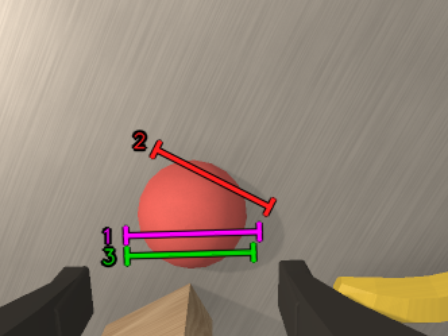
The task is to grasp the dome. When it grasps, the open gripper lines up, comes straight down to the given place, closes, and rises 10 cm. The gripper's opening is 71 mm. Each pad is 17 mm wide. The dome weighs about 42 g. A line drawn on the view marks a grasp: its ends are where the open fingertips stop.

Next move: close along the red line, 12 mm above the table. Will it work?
No
